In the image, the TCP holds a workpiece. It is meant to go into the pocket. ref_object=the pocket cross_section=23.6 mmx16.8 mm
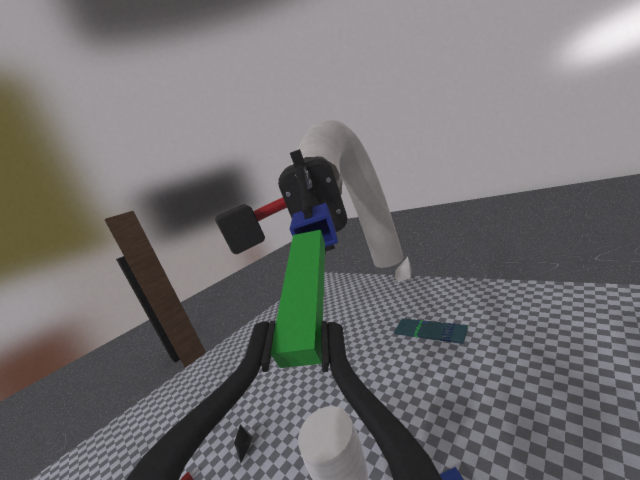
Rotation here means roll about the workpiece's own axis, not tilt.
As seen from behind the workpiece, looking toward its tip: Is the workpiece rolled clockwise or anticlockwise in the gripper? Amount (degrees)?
Anticlockwise, 16°

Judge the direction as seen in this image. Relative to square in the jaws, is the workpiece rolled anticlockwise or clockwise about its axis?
Anticlockwise

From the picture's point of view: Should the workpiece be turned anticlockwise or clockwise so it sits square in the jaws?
Clockwise

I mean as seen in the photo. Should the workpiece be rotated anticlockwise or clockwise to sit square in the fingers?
Clockwise
